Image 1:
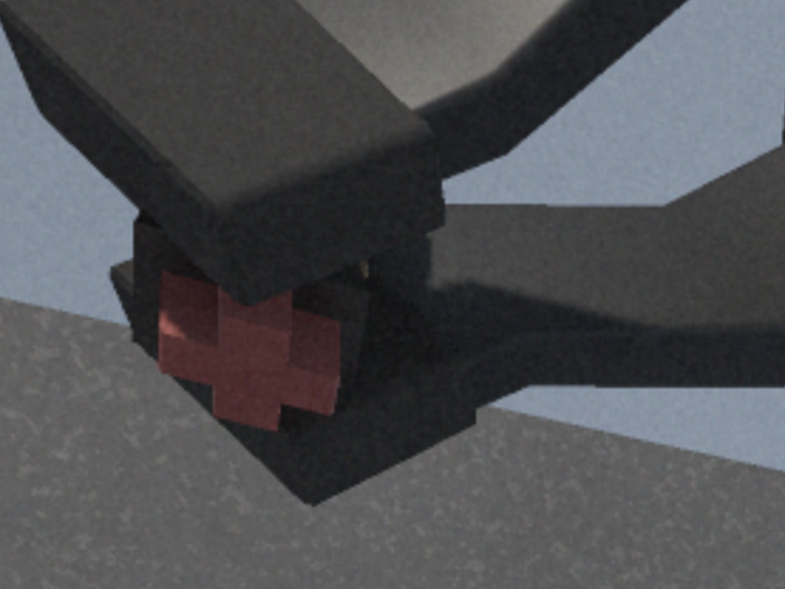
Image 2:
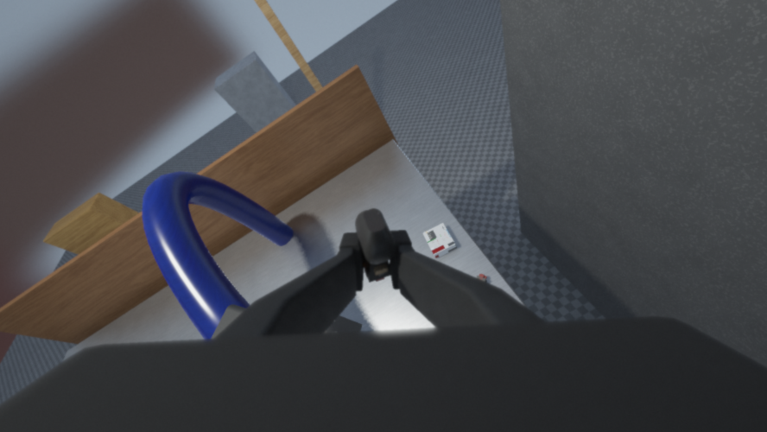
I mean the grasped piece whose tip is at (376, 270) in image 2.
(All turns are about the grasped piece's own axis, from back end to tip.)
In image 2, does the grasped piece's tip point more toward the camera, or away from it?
Away
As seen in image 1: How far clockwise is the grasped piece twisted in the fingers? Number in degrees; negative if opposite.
16
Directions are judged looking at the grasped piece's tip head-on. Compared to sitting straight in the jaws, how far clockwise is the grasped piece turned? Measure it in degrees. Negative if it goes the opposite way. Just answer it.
16
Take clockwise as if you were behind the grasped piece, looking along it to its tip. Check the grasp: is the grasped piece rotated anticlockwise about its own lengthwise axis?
Yes
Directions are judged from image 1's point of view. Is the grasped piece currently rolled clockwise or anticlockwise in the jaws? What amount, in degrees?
Clockwise, 16°
